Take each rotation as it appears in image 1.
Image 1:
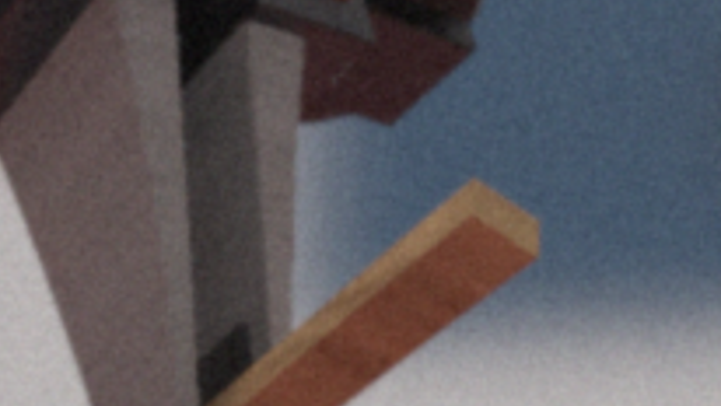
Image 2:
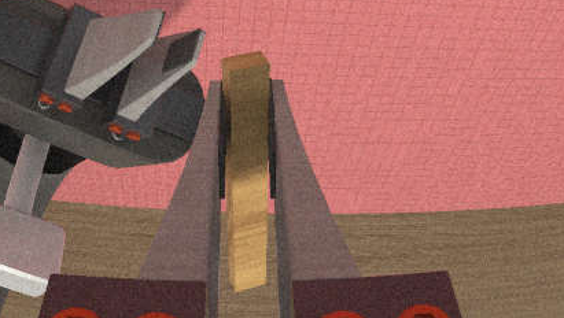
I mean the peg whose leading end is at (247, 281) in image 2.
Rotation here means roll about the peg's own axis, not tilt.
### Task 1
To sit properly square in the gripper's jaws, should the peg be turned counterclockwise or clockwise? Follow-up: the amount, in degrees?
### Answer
Counterclockwise, 19.6 degrees
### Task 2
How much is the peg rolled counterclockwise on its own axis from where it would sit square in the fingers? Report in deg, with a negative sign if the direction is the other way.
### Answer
-19.6
